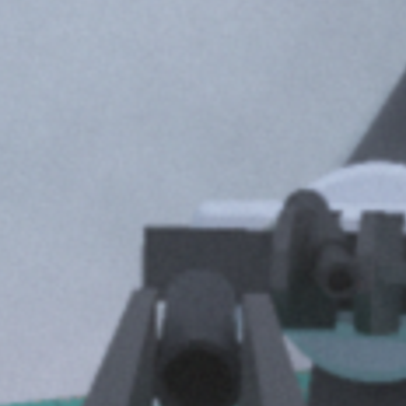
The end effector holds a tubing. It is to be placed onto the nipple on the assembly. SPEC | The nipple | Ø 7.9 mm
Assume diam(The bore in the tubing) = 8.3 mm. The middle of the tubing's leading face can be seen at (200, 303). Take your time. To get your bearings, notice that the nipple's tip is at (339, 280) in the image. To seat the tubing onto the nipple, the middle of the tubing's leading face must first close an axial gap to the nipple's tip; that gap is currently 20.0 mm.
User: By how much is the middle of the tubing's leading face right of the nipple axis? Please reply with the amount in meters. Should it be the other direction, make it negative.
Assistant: -0.0223
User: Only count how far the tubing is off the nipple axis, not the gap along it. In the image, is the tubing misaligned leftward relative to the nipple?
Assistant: Yes
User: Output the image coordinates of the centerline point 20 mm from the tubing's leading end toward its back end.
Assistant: (198, 335)
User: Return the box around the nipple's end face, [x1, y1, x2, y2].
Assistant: [320, 262, 358, 299]
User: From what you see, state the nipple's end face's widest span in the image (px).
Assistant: 39
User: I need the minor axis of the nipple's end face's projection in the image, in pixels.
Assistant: 37
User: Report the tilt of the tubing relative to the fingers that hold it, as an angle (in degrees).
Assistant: 0
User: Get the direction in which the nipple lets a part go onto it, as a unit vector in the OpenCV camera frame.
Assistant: [0.11, -0.22, 0.97]
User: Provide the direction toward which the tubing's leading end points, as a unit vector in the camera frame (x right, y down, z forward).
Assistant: [0.11, -0.22, 0.97]
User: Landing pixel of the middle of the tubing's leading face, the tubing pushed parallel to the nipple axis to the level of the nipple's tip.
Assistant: (201, 276)
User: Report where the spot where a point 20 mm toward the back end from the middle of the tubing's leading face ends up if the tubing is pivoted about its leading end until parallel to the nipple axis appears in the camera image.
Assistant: (198, 335)
